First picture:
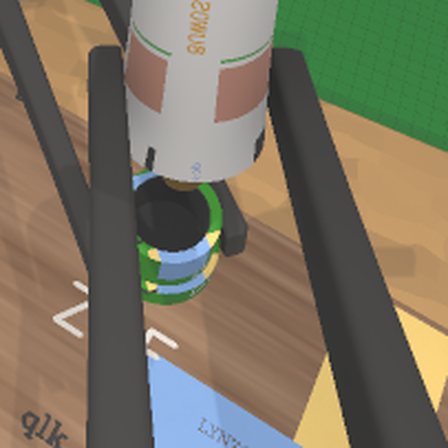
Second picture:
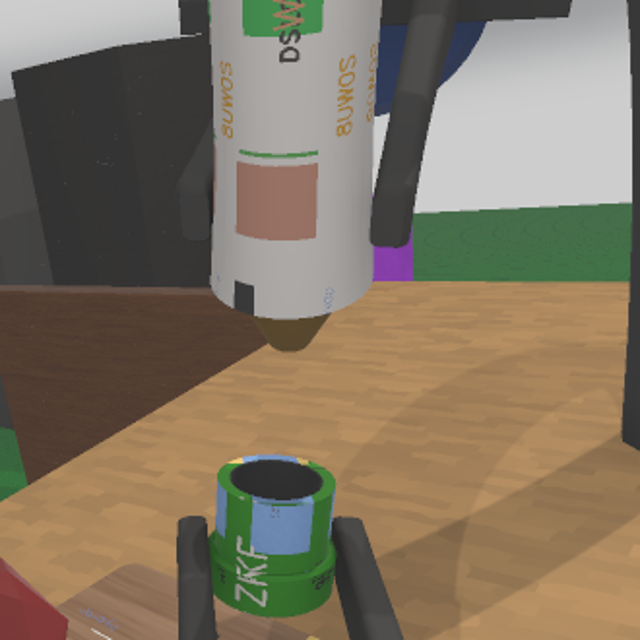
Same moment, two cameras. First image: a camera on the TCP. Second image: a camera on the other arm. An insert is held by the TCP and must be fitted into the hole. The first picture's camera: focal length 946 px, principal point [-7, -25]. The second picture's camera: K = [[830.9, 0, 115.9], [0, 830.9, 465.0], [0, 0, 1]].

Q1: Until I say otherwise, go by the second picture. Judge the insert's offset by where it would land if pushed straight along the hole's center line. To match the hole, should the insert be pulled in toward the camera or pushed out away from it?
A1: Pulled in
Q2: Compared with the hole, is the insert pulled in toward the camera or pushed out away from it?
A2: Pushed out
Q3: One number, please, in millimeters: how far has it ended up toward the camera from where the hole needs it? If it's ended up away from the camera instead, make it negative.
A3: -4 mm
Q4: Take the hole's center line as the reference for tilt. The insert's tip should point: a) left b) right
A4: a
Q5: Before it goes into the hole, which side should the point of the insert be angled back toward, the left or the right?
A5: It should be angled back toward the left.
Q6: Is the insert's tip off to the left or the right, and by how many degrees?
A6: The right, 3°
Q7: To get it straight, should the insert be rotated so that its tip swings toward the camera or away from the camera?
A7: Toward the camera
